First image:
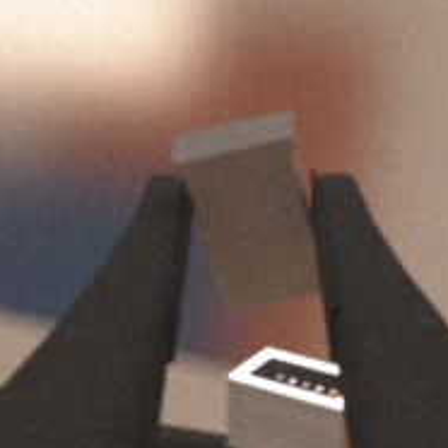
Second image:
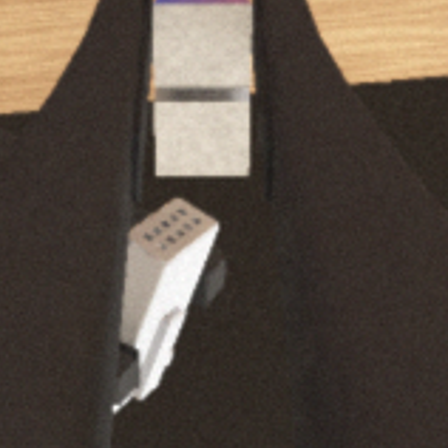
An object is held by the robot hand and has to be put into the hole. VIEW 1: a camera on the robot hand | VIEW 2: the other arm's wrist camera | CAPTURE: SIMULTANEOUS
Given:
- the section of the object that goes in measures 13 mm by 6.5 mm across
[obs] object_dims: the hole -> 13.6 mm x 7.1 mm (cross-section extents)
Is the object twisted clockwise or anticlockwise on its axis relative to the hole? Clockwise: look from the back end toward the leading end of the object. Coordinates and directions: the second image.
Anticlockwise

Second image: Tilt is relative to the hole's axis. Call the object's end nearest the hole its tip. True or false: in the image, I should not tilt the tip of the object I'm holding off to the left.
False

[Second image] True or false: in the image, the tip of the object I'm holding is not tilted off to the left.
True

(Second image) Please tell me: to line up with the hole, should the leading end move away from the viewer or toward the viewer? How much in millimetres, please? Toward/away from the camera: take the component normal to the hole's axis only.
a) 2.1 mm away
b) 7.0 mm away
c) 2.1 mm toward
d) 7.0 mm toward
a

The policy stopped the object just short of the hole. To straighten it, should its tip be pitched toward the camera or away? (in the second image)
Its tip should be pitched toward the camera.

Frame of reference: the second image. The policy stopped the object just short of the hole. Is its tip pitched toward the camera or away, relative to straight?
Its tip is pitched away from the camera.
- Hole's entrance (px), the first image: [302, 377]
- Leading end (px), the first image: [276, 289]
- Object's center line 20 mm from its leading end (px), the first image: [237, 153]
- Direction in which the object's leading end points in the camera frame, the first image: [0.24, 0.87, 0.43]
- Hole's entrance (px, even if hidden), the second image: [202, 129]
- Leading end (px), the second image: [172, 228]
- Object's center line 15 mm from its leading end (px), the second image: [134, 327]
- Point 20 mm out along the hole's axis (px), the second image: [202, 261]
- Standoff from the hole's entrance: 12.9 mm
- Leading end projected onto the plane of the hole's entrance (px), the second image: [171, 141]
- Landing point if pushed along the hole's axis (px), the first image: [274, 383]
